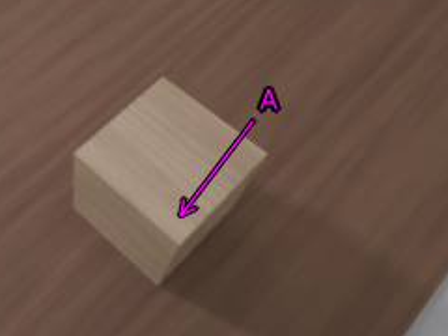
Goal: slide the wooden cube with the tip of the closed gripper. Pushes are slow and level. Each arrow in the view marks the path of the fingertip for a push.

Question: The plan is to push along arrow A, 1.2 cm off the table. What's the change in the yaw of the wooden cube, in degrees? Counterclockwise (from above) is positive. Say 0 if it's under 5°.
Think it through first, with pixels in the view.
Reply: The push goes from (253, 121) to (180, 215).
In the view, it goes mostly down.
The center of mass is at (160, 183). Projected to the push's height, it's at (156, 195).
The push's line passes right of the center of mass.
Pushing down, right of the center of mass, turns it clockwise.
Answer: -27
